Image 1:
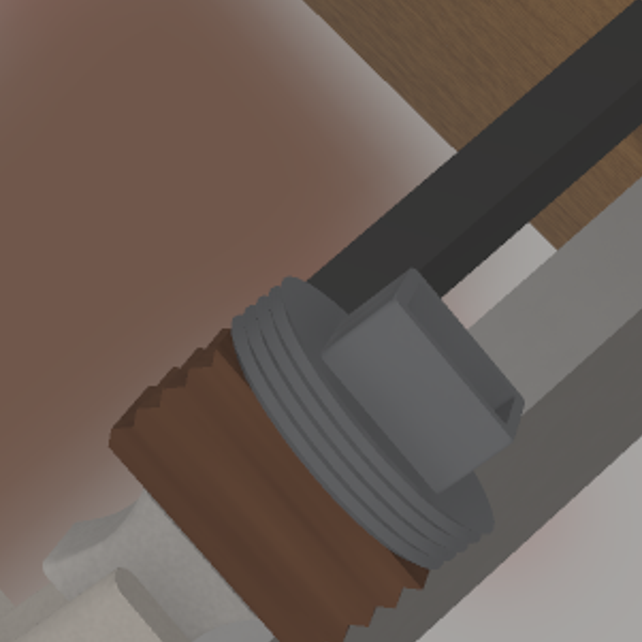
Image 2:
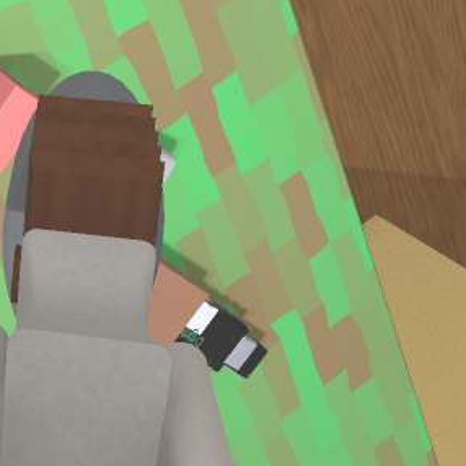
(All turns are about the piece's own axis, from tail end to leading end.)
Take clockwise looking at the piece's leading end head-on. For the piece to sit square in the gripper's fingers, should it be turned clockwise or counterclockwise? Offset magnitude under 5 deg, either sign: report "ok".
ok
